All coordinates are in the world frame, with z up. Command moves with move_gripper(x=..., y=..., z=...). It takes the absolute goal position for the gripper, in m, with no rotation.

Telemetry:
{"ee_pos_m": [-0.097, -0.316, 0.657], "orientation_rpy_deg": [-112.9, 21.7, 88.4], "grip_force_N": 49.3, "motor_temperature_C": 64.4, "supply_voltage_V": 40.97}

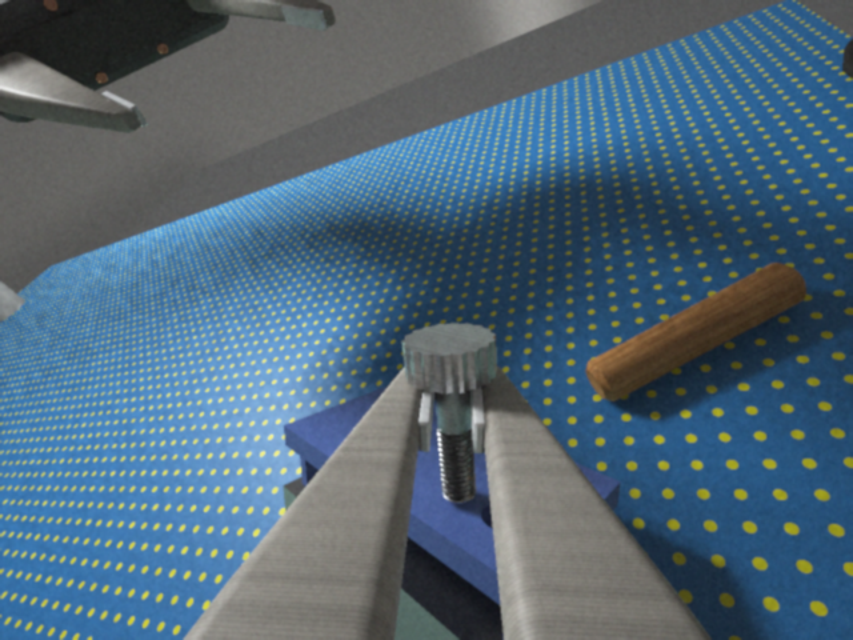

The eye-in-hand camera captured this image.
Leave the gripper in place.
move_gripper(x=-0.097, y=-0.316, z=0.657)
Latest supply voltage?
40.97 V
